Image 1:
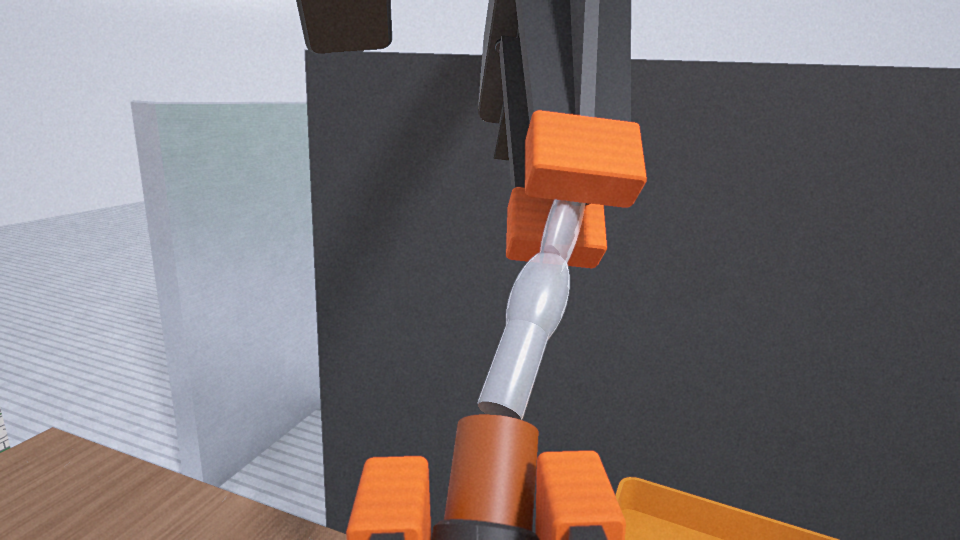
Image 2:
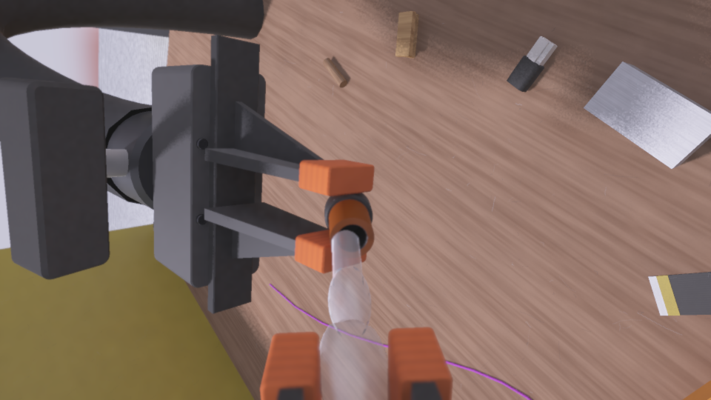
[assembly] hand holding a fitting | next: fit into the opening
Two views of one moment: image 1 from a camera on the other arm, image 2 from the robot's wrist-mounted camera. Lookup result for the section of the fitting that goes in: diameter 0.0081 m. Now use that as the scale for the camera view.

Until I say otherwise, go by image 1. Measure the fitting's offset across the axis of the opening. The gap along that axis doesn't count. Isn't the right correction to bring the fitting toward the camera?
No
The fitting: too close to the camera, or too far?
Too close
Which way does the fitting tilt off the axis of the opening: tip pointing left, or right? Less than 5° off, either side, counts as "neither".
left
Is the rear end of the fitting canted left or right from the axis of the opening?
right
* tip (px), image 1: (499,412)
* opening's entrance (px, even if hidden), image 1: (497,428)
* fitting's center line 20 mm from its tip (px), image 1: (532,315)
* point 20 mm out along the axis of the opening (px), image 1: (508,325)
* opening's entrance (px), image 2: (352,238)
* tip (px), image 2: (345,240)
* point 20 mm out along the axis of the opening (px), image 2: (357,271)
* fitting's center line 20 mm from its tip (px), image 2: (348,288)
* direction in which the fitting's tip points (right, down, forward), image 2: [-0.07, -0.55, 0.83]
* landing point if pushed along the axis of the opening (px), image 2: (345,237)
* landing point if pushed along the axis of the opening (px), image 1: (498,424)
